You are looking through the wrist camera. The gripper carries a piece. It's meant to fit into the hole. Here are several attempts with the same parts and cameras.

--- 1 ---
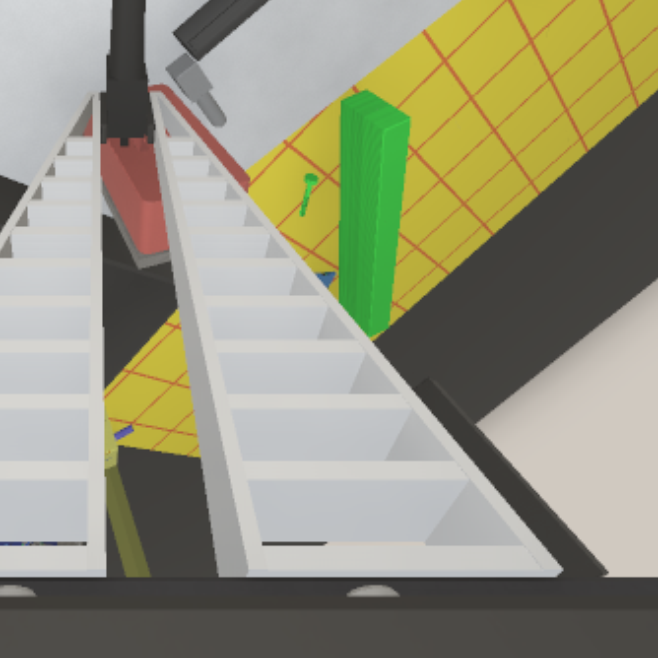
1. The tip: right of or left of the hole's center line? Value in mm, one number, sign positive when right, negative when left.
-5

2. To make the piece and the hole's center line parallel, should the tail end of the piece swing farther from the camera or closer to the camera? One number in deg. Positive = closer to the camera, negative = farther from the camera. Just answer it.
0

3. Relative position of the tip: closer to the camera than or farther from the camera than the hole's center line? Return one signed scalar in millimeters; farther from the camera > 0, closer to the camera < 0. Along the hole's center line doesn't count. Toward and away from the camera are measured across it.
-1

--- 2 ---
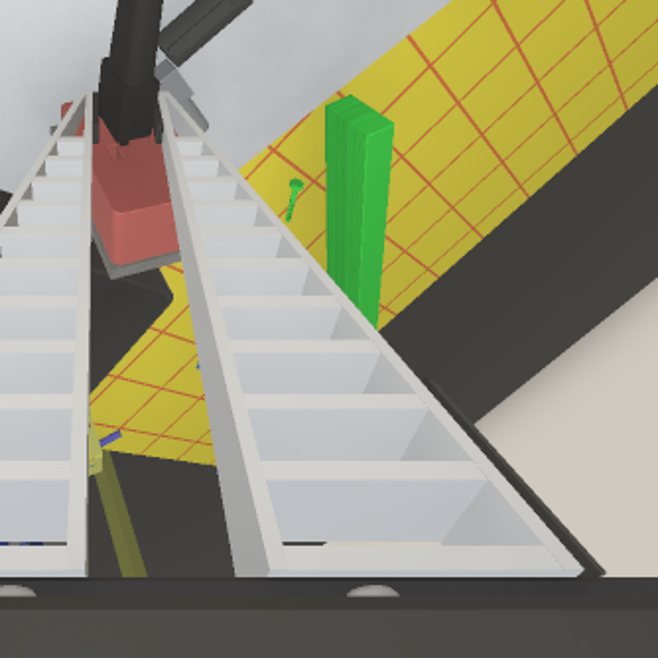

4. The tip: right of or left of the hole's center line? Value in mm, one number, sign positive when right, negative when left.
2

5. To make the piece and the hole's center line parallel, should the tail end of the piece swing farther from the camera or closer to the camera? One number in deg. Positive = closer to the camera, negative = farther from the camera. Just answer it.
-5

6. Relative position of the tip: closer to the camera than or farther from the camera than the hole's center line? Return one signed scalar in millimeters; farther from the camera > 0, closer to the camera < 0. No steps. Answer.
4

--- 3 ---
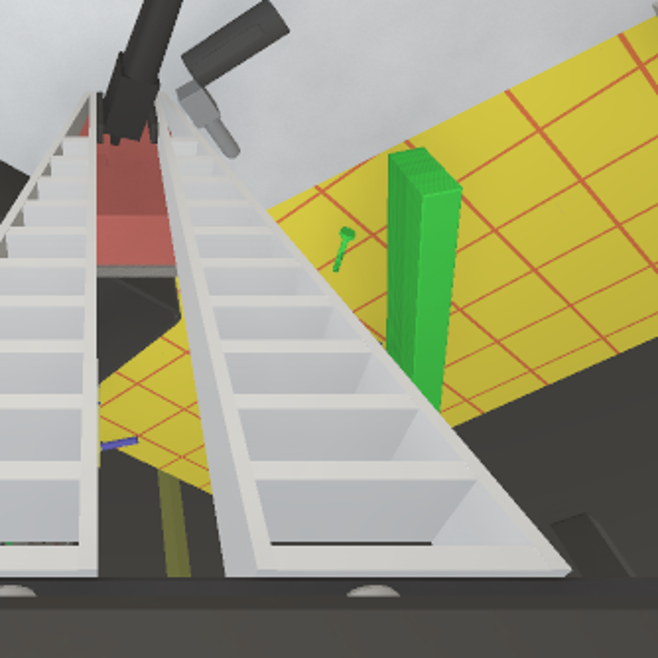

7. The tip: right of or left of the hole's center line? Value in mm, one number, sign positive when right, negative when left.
4

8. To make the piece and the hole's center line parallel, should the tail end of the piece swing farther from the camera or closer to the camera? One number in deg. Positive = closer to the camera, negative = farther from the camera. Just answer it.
1

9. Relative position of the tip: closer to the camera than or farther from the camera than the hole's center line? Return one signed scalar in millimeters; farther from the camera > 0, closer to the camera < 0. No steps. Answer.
-2

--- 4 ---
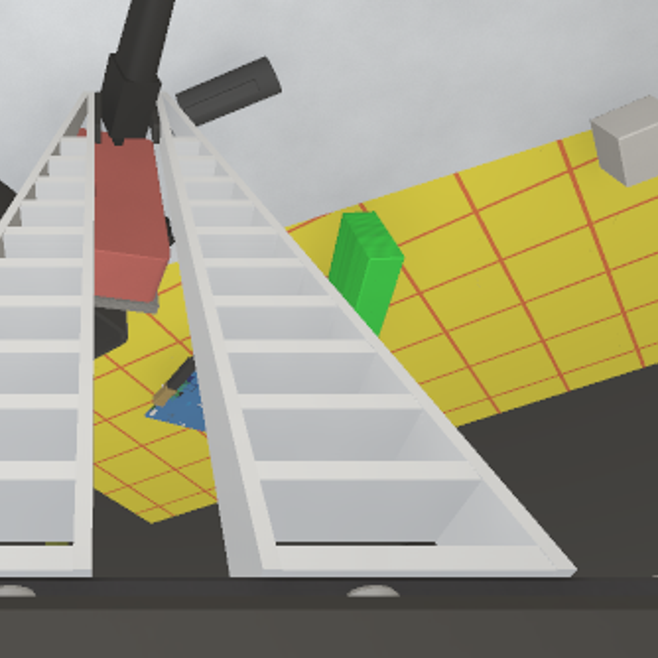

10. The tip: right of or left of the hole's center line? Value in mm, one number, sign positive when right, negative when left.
4

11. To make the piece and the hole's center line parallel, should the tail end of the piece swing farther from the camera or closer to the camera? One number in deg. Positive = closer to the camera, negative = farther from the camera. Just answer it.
0

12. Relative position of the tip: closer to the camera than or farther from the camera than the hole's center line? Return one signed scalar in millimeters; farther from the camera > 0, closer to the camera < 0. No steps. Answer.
1

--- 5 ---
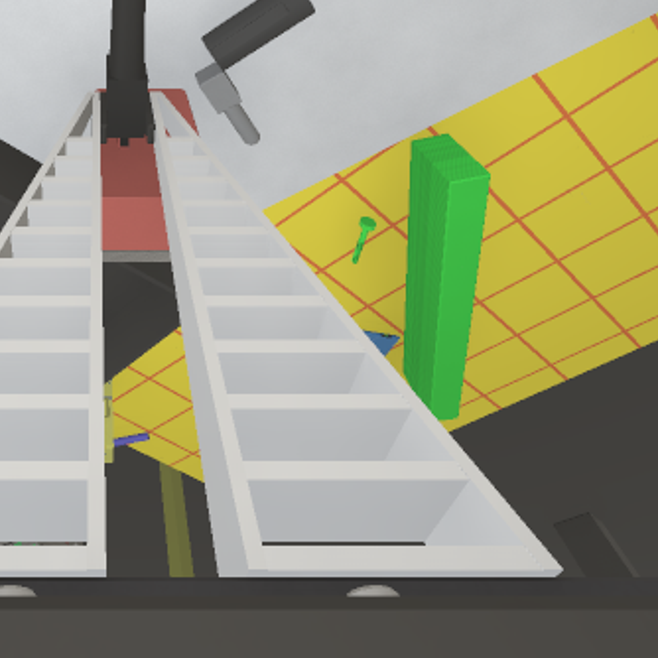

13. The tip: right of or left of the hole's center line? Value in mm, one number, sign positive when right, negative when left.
0

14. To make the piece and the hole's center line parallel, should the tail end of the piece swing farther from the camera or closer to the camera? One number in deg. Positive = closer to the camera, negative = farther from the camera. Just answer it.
0

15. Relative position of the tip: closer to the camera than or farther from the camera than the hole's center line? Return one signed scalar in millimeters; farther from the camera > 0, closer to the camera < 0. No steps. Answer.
0

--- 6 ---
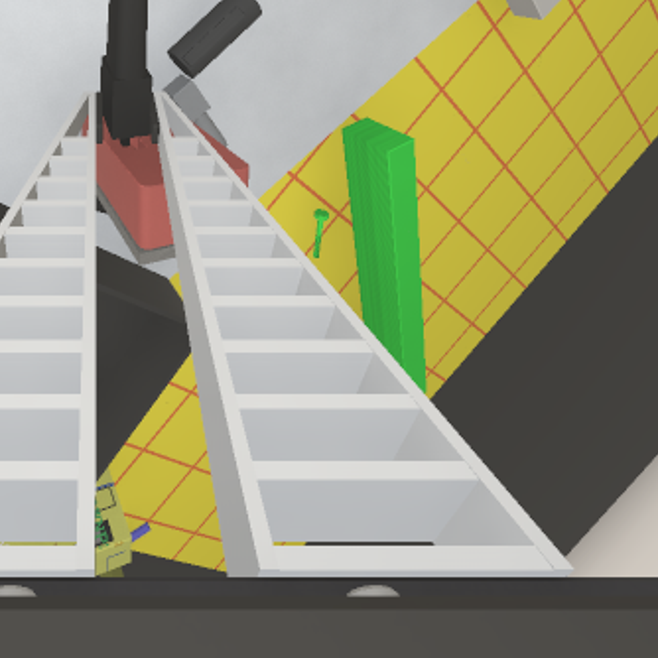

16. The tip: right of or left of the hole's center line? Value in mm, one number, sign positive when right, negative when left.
-5

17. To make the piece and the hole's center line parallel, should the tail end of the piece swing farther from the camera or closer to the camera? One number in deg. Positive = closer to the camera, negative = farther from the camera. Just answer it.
-11

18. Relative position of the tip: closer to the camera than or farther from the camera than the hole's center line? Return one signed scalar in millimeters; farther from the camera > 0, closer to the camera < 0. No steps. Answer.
0

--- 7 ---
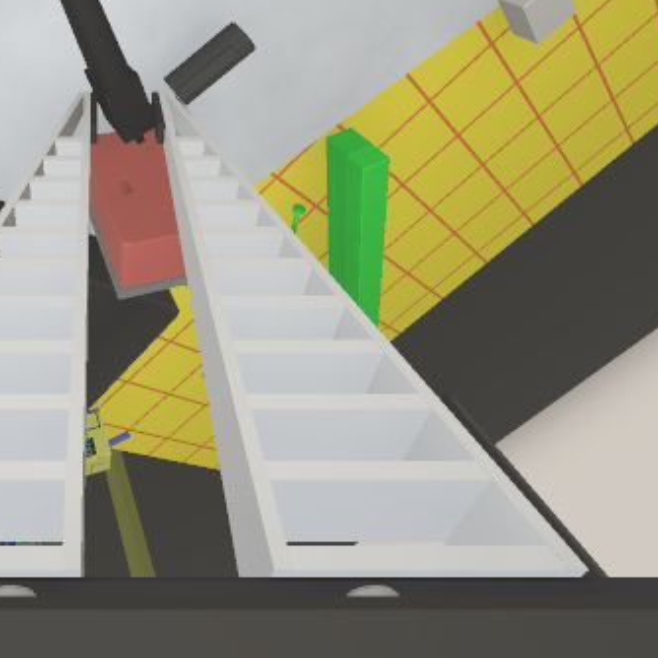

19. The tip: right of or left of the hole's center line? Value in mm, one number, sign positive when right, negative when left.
3

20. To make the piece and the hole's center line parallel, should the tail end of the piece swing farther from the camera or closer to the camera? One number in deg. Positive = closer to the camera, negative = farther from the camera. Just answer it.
-7

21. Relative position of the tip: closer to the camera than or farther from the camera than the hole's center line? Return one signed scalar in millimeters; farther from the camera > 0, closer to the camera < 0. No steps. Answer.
-9

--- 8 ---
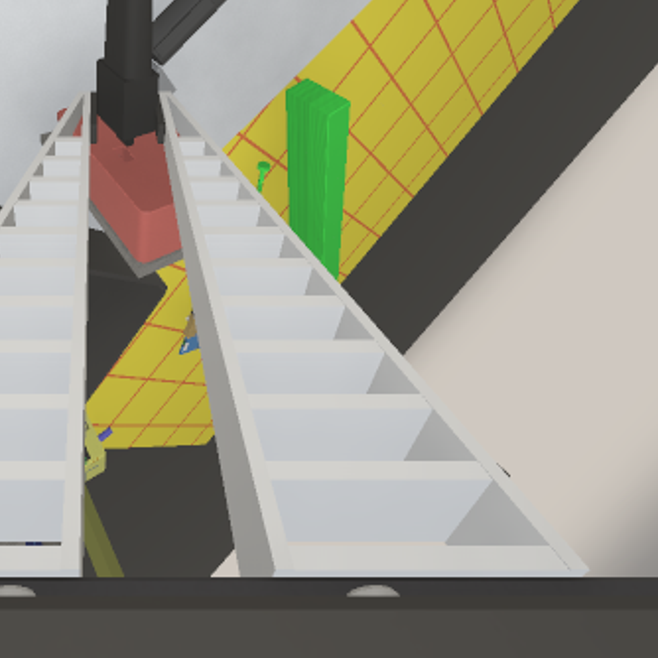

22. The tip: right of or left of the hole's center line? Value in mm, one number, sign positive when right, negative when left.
0

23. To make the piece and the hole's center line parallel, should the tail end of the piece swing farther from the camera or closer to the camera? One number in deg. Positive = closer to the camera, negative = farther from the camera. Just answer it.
0

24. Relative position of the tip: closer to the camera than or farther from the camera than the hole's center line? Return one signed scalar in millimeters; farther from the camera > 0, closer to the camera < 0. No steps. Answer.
0
